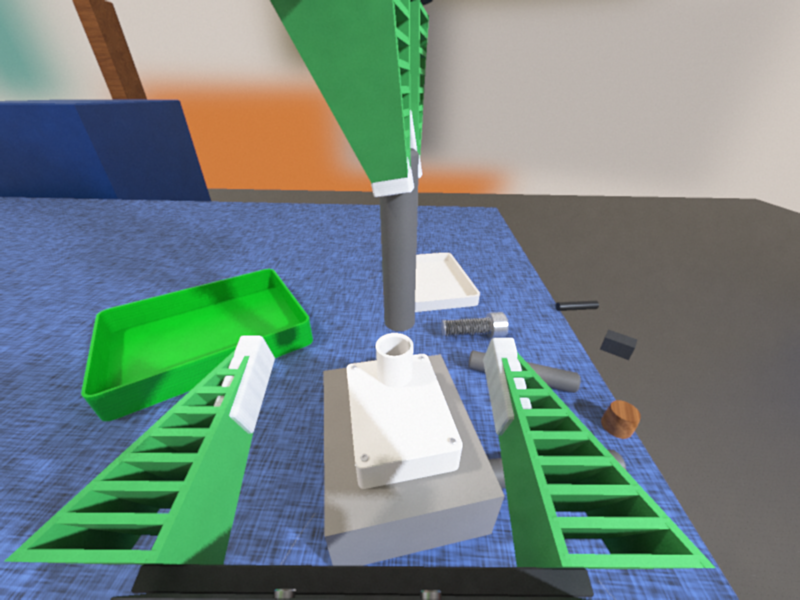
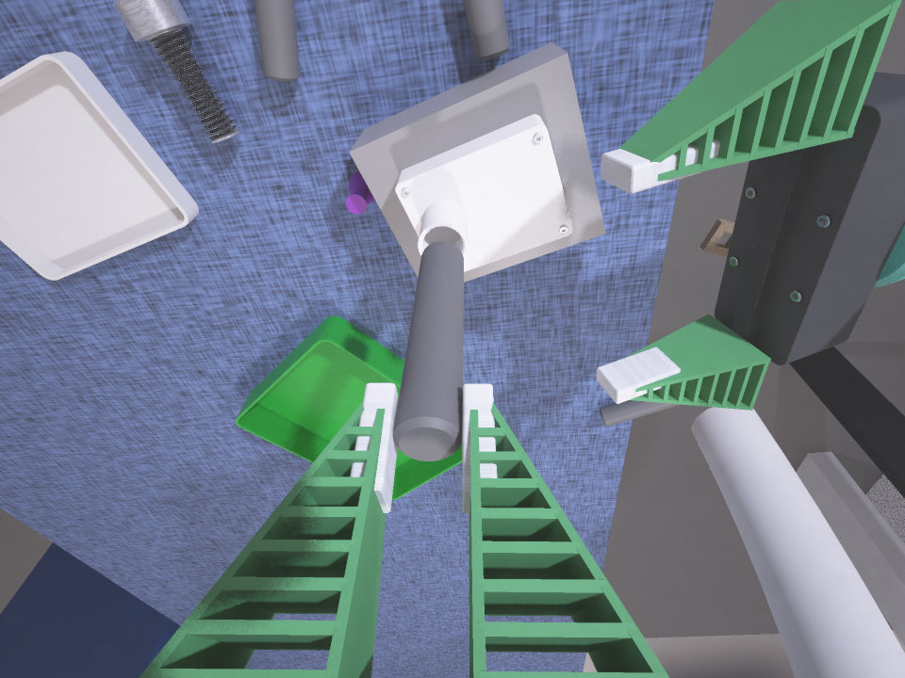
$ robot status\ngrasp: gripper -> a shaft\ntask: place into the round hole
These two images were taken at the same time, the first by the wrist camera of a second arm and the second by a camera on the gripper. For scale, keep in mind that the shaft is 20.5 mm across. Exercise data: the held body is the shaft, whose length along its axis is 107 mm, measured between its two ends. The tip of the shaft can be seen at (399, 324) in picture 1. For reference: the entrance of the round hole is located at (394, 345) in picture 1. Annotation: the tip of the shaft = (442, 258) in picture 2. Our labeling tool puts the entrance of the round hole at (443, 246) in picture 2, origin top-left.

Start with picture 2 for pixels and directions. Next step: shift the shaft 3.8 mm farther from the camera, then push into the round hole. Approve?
Yes. It's already straight, so go ahead.
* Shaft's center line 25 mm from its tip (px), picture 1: (399, 292)
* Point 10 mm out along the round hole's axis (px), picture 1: (394, 334)
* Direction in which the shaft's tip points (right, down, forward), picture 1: [0.01, 0.84, 0.54]
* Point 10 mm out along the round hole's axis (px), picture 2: (442, 255)
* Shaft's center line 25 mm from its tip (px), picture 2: (440, 287)
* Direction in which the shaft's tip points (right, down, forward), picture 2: [0.01, -0.64, 0.77]
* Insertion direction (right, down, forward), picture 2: [0.01, -0.63, 0.78]
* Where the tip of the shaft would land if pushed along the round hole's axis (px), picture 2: (444, 239)
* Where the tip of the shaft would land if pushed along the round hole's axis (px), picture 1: (399, 346)
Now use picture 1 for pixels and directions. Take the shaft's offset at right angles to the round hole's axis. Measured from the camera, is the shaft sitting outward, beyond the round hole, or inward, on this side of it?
Inward
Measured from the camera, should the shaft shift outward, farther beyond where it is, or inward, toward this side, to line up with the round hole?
Outward
